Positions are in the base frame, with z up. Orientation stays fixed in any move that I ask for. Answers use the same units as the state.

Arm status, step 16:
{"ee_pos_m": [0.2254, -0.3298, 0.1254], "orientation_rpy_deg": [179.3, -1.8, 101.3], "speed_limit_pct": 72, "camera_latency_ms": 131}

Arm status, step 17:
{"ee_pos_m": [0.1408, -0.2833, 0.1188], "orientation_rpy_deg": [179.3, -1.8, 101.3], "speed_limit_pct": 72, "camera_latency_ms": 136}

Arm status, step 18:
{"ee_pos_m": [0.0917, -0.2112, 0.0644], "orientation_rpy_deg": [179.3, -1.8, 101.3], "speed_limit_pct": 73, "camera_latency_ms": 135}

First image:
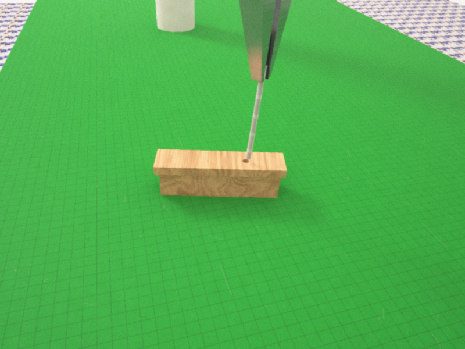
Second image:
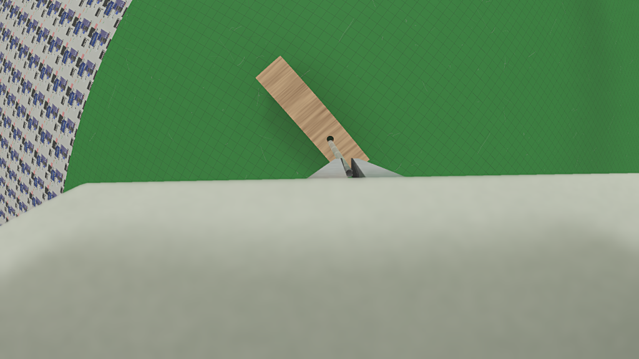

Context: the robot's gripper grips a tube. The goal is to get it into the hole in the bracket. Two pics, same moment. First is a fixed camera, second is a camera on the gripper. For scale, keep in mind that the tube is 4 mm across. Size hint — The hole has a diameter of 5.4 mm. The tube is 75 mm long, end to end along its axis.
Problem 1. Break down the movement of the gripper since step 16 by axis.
[-0.1337, 0.1186, -0.0610]
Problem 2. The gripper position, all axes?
[0.0917, -0.2112, 0.0644]
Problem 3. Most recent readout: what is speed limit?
73%
